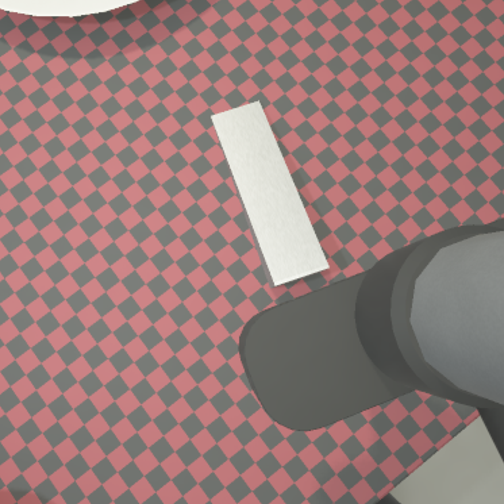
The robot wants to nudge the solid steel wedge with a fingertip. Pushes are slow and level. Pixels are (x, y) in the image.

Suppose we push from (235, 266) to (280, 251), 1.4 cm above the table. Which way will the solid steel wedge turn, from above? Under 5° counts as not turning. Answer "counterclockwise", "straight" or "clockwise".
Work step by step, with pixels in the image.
In the image, it goes mostly right.
The center of mass is at (273, 212).
The push's line passes below the center of mass.
Pushing right, below the center of mass, turns it counterclockwise.
Answer: counterclockwise
